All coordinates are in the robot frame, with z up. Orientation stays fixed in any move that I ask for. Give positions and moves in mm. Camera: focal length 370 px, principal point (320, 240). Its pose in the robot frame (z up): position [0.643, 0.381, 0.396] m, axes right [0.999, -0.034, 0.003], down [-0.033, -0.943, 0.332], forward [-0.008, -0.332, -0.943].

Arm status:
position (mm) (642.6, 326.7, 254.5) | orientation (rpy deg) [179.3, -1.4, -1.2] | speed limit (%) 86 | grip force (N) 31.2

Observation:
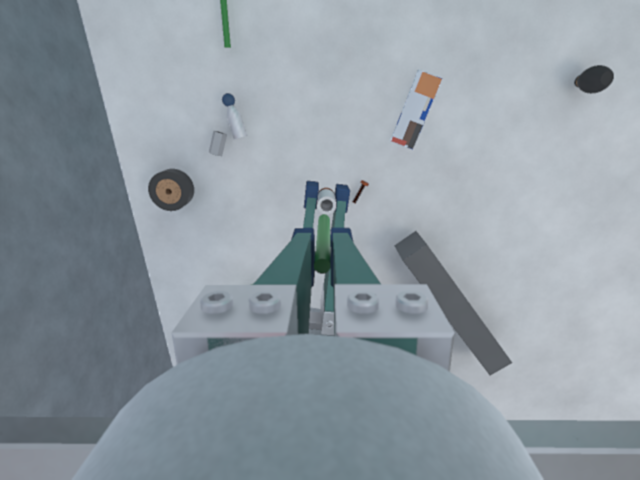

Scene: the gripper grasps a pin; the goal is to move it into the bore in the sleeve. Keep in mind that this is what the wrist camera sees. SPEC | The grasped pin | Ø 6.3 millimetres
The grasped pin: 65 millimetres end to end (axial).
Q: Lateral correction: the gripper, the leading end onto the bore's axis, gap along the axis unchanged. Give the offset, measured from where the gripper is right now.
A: (2.2, 0.1, 0.0)
